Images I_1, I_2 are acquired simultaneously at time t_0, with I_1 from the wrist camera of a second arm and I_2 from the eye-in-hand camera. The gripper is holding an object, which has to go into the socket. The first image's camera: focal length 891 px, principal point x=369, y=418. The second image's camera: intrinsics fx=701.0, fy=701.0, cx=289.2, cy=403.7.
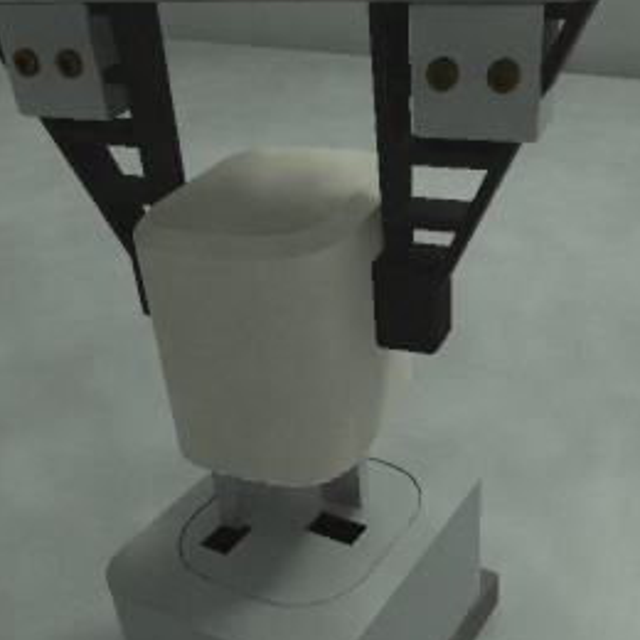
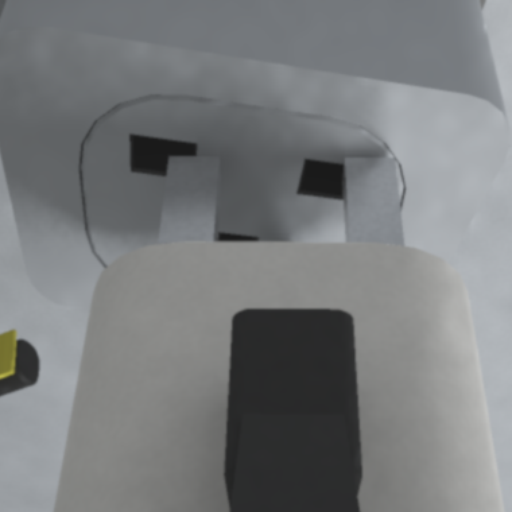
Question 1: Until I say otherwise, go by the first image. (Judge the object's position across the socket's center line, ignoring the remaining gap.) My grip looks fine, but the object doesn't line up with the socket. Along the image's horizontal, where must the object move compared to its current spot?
To the left of it.
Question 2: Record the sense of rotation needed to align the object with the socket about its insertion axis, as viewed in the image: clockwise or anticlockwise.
clockwise
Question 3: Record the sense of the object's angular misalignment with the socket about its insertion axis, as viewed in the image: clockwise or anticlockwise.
anticlockwise
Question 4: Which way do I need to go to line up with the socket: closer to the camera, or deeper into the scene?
Closer to the camera.
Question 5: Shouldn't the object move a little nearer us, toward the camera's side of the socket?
Yes
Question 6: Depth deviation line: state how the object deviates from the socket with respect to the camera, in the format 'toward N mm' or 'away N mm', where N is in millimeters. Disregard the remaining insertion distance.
away 6 mm
